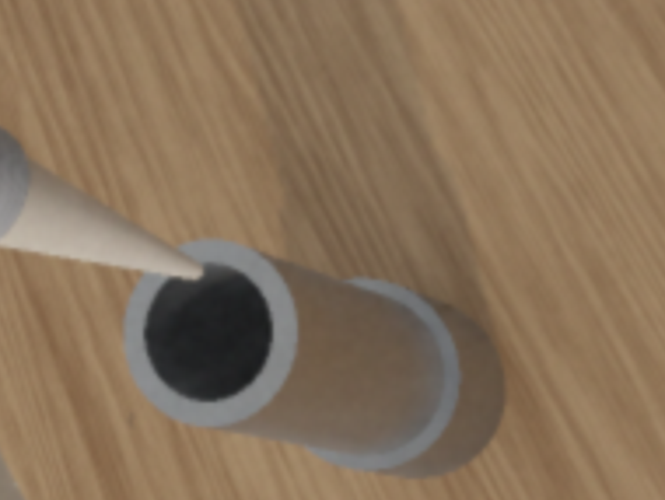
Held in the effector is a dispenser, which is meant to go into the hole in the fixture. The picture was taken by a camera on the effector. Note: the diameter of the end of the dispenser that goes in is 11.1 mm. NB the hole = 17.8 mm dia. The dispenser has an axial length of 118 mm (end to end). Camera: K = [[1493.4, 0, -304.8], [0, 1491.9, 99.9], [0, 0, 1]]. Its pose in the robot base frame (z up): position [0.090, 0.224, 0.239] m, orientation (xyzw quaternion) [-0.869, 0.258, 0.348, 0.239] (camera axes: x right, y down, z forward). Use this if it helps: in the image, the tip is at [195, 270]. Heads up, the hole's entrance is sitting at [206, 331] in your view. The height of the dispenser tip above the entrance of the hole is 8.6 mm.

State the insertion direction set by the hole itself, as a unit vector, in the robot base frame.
[0.00, 0.00, -1.00]
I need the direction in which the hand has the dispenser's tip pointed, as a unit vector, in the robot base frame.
[-0.01, -0.03, -1.00]
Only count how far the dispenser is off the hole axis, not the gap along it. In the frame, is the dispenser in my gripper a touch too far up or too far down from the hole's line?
up
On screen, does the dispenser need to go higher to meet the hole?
No
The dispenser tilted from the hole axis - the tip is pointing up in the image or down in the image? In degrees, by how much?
Down, 2 deg
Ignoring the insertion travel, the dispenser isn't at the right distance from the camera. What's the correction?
Move it farther from the camera.
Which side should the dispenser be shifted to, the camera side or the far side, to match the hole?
The far side, 1.2 mm.
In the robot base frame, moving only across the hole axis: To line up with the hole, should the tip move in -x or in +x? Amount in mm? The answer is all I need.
-x, 6.0 mm
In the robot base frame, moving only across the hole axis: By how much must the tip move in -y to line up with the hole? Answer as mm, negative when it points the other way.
3.8
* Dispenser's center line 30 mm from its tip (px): [54, 217]
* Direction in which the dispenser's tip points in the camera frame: [0.73, 0.27, 0.63]
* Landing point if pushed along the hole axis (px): [229, 281]
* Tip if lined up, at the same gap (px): [171, 322]
